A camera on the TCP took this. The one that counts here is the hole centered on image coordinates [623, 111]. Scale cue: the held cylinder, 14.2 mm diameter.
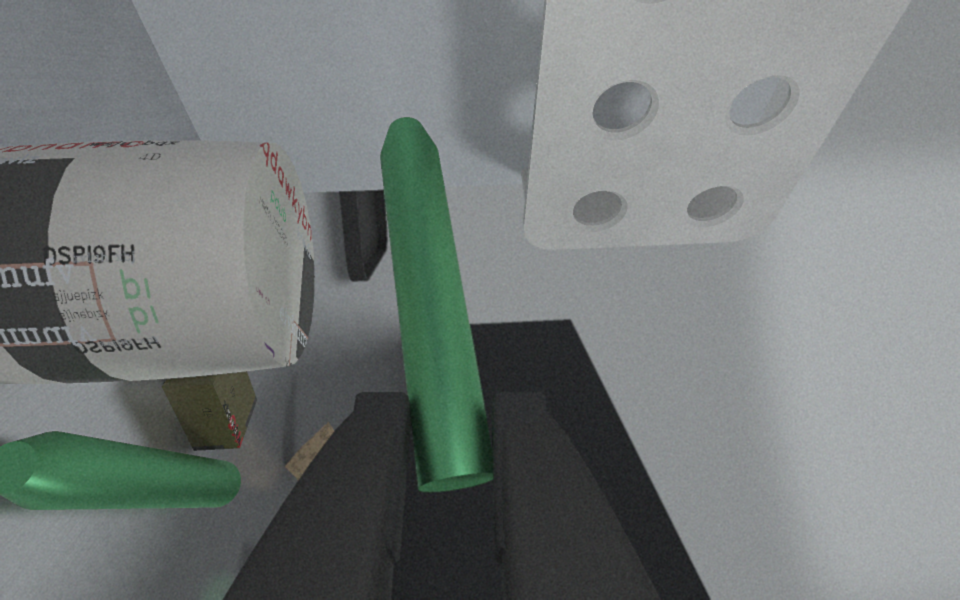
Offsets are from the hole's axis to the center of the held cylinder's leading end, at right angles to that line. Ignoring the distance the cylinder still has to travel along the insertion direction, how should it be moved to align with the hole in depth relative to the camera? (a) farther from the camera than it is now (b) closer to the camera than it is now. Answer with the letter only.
a
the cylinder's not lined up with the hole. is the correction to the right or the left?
to the right
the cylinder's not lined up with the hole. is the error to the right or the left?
to the left
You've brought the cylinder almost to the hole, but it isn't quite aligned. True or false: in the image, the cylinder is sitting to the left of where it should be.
True
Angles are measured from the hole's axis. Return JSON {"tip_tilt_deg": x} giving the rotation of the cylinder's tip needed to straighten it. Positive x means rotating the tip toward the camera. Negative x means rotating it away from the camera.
{"tip_tilt_deg": -9.5}
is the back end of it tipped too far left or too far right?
right
